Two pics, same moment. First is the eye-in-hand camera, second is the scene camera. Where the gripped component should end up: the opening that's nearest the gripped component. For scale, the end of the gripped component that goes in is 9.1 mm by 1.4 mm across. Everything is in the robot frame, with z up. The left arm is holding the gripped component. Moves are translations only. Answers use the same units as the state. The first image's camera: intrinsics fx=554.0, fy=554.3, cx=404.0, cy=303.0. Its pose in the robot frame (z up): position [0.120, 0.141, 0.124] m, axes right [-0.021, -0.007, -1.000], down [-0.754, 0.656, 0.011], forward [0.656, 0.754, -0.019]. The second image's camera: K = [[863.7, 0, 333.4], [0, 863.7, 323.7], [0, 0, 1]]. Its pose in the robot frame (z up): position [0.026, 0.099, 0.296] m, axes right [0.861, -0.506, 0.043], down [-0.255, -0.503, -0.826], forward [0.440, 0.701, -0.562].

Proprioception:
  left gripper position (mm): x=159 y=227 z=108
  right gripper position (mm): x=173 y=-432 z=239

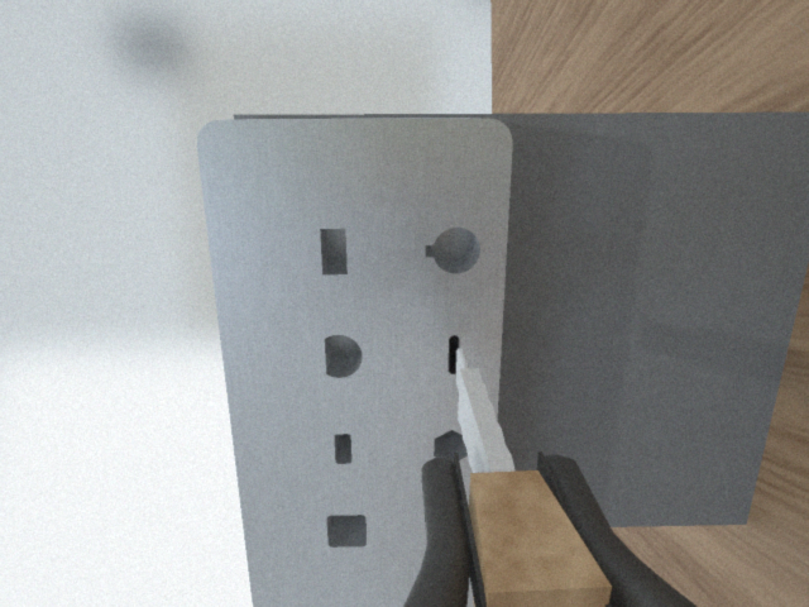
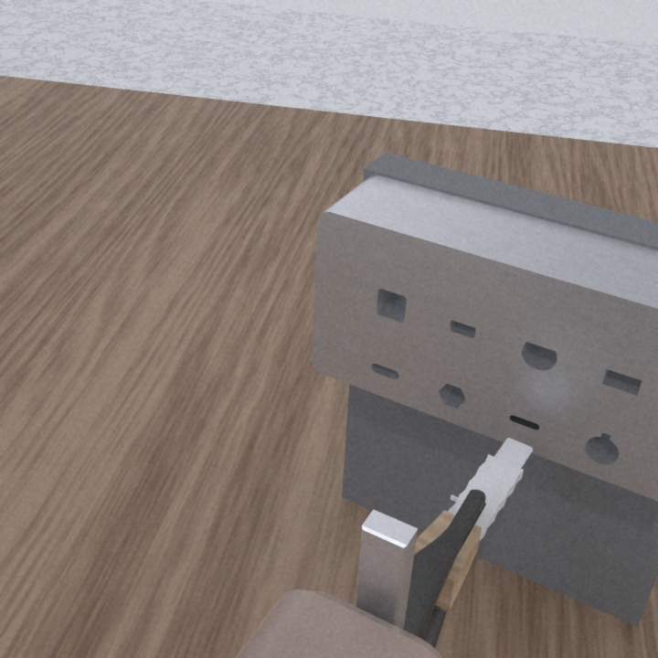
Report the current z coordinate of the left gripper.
108 mm
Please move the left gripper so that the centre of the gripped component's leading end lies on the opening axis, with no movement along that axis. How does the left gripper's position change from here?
x=-1 y=2 z=0
